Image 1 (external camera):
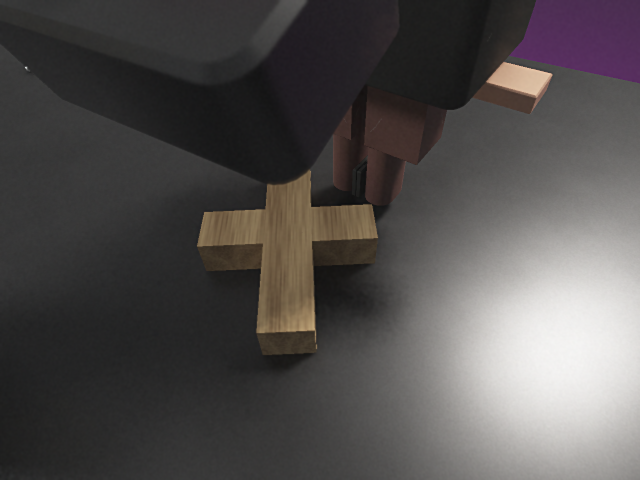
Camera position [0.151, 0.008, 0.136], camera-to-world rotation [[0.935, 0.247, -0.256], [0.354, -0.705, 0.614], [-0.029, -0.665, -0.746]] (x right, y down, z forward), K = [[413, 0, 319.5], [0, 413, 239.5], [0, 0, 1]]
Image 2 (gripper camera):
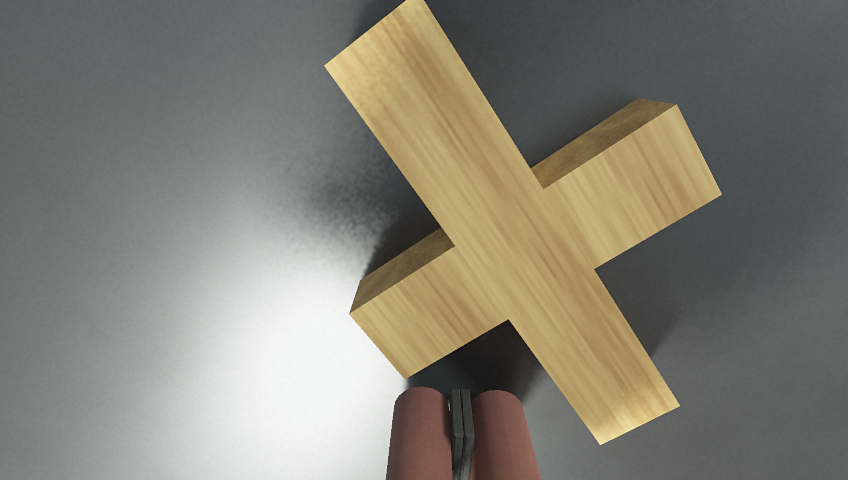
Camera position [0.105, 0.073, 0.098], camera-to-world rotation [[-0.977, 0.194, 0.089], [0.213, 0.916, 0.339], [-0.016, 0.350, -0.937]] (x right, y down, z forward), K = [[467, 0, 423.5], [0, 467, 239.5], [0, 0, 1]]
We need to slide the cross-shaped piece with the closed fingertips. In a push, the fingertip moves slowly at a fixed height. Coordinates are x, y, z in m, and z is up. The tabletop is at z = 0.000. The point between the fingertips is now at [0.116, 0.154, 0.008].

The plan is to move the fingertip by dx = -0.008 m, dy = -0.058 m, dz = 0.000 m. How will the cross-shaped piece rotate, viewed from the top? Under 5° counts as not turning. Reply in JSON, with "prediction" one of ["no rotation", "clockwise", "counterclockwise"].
{"prediction": "clockwise"}
